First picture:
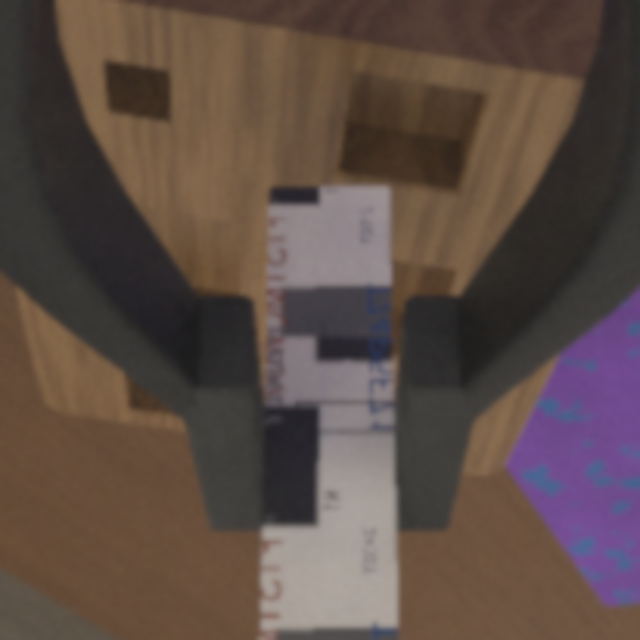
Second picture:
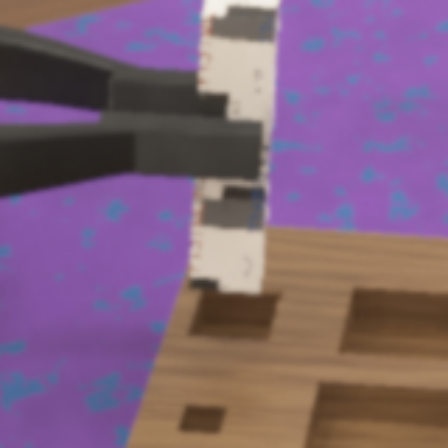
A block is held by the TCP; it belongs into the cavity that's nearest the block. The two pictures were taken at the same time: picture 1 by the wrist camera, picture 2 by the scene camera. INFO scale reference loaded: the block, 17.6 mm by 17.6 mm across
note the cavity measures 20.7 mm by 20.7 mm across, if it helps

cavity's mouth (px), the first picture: [407, 137]
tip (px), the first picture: [329, 225]
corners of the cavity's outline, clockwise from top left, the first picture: [352, 73], [485, 96], [457, 193], [337, 173]
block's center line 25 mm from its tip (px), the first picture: [329, 365]
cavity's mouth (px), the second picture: [234, 312]
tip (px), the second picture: [227, 273]
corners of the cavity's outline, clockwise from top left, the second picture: [202, 286], [280, 291], [267, 339], [187, 333]
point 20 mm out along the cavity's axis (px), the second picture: [233, 249]
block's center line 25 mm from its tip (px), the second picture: [232, 186]
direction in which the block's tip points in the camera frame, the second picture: [-0.10, 0.94, 0.33]
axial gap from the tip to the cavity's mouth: 20 mm
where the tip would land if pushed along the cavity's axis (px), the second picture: [228, 337]
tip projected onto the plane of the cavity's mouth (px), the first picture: [342, 127]
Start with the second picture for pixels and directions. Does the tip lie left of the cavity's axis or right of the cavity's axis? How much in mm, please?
2 mm left
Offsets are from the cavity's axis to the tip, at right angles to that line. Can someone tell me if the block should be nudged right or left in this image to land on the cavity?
It should be nudged right.
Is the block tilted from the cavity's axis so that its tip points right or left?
left
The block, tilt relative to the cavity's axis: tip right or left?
left
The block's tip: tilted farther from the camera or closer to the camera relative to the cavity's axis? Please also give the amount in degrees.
5.9 deg closer
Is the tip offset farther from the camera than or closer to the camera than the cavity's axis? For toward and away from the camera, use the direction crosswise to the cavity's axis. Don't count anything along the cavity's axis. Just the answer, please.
closer
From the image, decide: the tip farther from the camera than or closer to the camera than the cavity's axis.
closer
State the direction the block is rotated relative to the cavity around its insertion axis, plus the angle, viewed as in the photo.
counterclockwise, 5.9°
